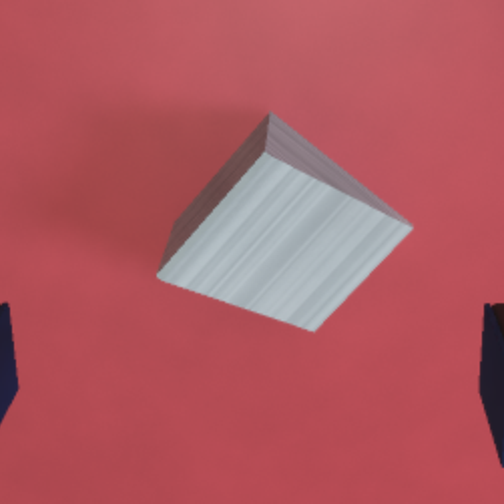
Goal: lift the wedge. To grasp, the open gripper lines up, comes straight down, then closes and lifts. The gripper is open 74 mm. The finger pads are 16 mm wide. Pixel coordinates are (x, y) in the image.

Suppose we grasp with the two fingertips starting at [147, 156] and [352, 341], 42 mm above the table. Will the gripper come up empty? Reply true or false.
true
